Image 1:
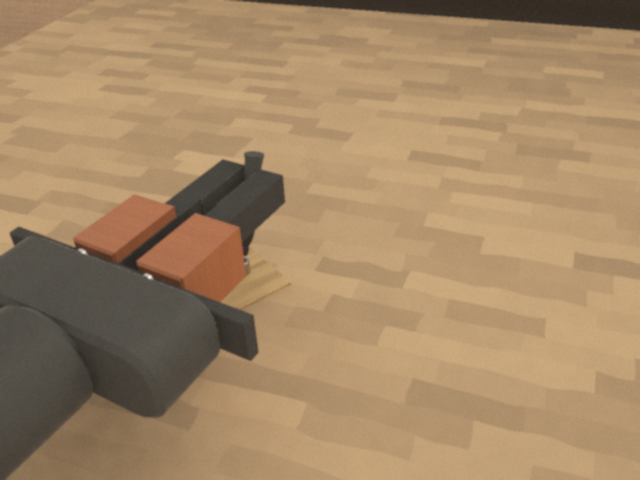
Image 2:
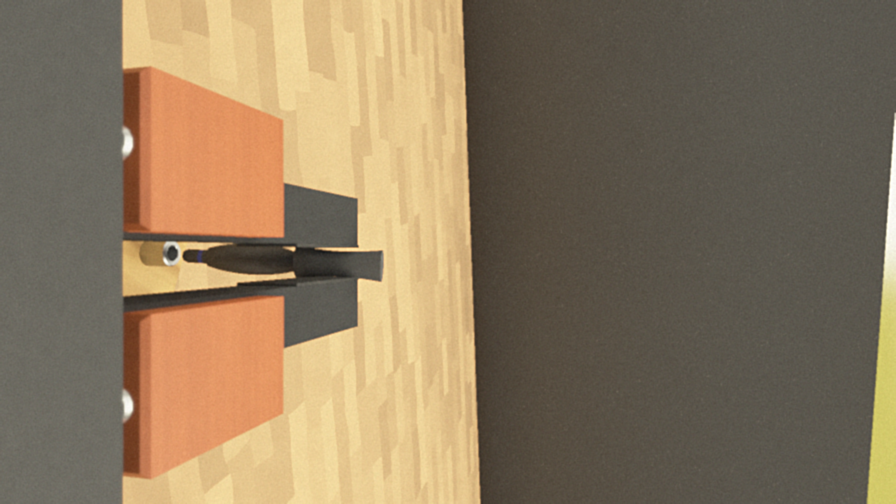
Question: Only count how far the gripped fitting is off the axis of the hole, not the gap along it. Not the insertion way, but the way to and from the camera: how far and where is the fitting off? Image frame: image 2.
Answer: 2 mm too far from the camera

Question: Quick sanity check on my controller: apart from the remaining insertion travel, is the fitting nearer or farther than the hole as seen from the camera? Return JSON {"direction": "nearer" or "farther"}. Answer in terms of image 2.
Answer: {"direction": "farther"}

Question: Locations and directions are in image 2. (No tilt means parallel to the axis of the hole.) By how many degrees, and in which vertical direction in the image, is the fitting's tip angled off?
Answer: 3° up

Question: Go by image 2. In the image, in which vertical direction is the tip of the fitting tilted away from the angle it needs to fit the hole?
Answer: Up

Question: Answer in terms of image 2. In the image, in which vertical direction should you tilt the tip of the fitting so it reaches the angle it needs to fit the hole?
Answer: Down

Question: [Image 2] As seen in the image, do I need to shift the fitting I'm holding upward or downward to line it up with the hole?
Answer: upward

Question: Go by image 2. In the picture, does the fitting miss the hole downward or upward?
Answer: It misses downward in the picture.

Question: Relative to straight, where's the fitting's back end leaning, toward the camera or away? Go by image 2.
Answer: It's leaning away from the camera.
